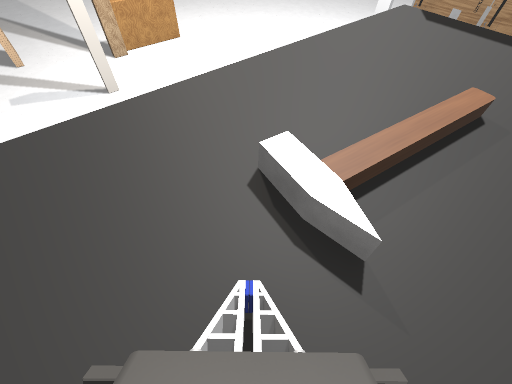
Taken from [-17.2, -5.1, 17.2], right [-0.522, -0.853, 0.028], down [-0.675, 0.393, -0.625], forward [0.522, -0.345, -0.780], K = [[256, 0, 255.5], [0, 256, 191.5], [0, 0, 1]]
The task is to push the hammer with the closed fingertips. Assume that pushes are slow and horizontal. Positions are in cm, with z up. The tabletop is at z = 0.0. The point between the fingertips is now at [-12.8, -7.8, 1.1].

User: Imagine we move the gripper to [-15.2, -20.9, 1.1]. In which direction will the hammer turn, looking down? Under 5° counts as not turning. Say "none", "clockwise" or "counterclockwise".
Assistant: counterclockwise

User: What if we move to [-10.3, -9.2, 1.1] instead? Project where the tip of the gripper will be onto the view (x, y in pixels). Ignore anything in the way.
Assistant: [248, 246]

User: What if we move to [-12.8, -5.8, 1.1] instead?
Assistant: [220, 306]

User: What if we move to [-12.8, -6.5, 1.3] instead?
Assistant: [229, 299]

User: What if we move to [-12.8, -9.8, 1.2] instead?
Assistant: [276, 272]

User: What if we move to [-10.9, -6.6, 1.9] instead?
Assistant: [216, 267]
